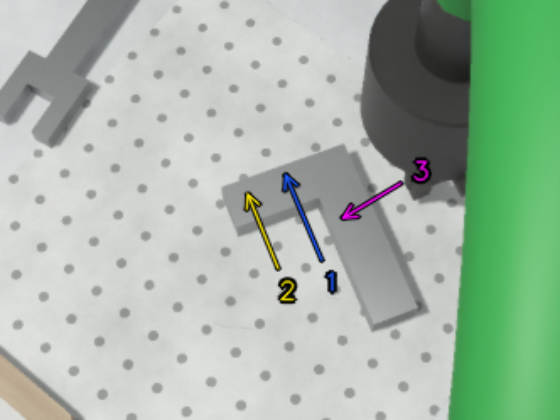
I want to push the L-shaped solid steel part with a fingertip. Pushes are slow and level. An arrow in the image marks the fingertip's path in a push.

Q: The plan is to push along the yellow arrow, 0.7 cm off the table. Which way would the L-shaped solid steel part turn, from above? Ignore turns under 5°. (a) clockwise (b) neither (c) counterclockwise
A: a
